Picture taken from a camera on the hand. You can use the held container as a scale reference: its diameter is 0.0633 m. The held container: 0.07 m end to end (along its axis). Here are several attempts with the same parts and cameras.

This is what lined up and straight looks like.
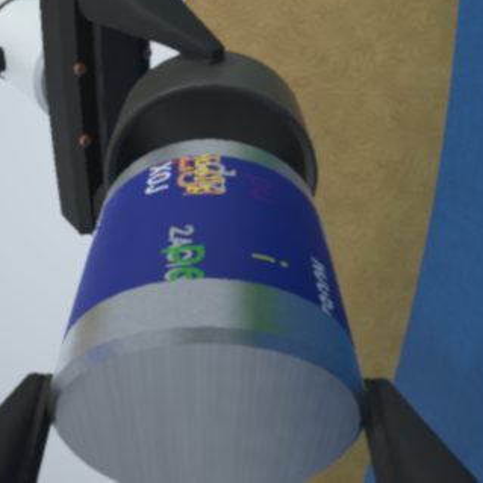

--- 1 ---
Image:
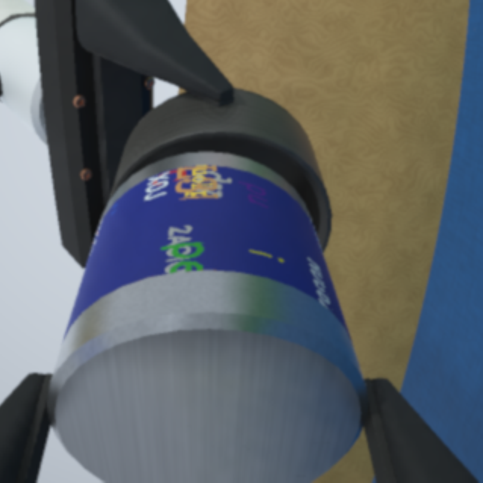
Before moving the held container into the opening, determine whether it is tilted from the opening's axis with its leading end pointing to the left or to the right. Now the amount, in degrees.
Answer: left, 1 degree
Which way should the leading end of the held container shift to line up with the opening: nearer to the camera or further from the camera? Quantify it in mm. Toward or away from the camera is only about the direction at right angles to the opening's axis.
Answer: further, 3 mm
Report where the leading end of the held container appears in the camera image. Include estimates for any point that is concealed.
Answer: (206, 246)
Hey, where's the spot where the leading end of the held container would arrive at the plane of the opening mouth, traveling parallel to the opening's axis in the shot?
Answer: (206, 224)
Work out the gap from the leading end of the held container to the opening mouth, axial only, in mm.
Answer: 11 mm

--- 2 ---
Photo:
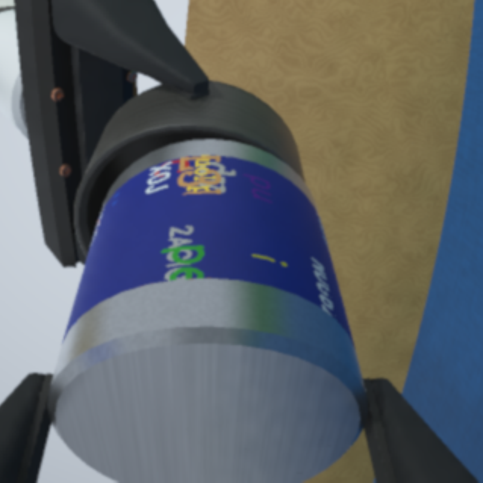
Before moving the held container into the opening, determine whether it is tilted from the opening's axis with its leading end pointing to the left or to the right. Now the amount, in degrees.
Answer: left, 1 degree
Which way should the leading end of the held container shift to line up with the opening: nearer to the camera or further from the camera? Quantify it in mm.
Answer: further, 2 mm
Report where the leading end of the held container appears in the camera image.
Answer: (210, 232)
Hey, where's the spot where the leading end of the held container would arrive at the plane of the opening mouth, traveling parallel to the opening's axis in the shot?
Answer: (210, 227)
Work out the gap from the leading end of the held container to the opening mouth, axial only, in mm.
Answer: 2 mm

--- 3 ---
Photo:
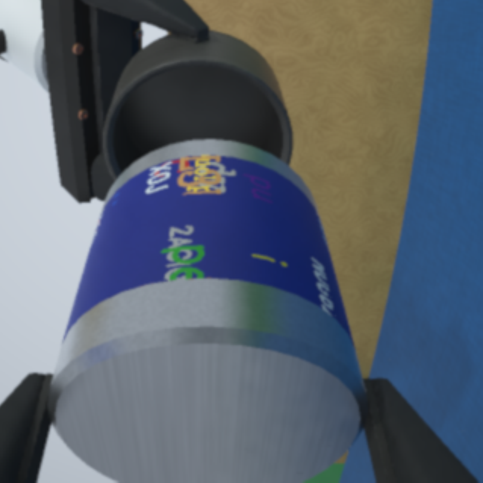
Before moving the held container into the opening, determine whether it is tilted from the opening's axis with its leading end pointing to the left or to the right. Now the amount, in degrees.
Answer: right, 1 degree
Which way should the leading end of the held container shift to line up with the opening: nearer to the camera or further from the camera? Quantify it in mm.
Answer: further, 3 mm
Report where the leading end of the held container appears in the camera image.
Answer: (210, 232)
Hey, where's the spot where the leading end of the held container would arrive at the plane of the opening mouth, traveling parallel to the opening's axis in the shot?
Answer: (208, 142)
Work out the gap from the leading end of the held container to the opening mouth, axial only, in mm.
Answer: 53 mm

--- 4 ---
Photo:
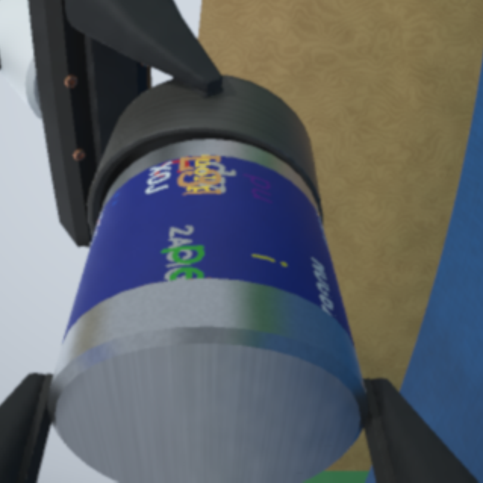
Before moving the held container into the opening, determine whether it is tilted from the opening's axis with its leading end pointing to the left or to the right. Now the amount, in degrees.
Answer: left, 3 degrees
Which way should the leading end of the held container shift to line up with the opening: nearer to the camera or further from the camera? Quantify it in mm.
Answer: further, 3 mm
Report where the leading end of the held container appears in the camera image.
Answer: (210, 232)
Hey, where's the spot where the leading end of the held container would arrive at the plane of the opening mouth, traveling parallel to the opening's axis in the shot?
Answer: (211, 221)
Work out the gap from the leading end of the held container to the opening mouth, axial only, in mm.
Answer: 5 mm

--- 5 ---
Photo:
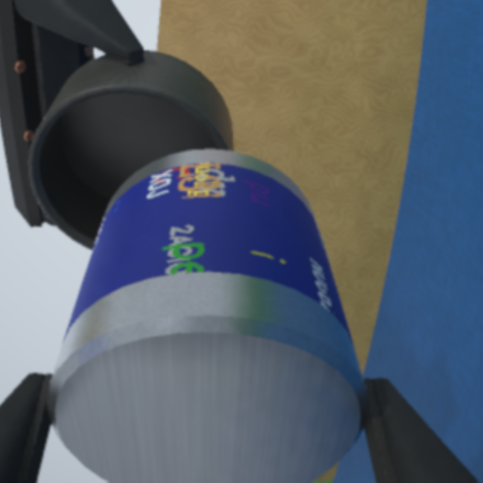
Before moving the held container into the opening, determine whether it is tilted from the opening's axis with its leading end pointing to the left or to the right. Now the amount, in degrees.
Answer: right, 1 degree
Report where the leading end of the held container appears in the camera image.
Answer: (209, 243)
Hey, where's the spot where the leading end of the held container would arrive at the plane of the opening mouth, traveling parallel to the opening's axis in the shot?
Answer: (210, 188)
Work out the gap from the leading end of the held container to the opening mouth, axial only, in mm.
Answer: 29 mm

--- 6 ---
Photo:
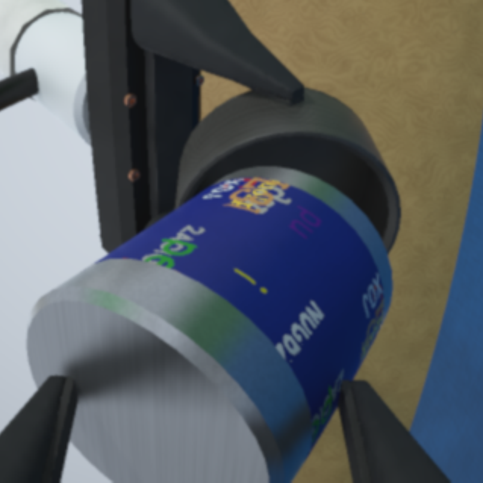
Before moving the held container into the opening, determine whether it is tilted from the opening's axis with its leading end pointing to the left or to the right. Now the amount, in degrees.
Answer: right, 29 degrees
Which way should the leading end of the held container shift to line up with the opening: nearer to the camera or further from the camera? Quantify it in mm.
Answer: further, 1 mm
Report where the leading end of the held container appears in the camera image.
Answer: (286, 267)
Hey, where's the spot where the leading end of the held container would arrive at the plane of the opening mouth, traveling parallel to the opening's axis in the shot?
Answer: (281, 232)
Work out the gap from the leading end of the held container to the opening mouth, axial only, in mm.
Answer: 16 mm
